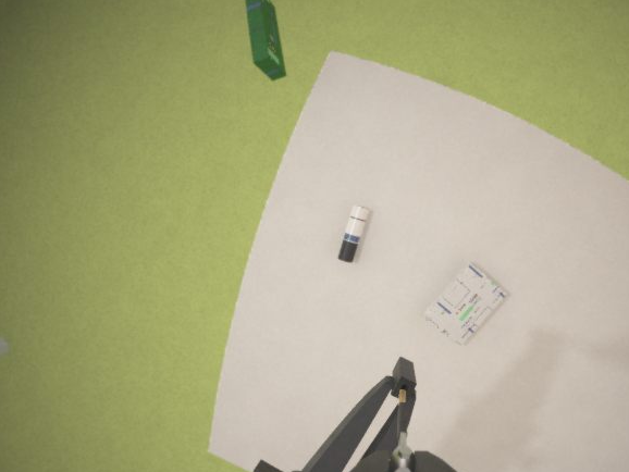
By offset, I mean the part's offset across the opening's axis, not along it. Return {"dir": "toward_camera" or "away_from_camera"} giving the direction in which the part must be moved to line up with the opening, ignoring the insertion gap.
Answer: {"dir": "toward_camera"}
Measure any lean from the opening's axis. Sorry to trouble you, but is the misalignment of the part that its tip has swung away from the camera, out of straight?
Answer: No
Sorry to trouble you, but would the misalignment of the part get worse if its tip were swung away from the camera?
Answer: No
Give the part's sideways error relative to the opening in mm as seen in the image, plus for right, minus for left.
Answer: -0.8 mm
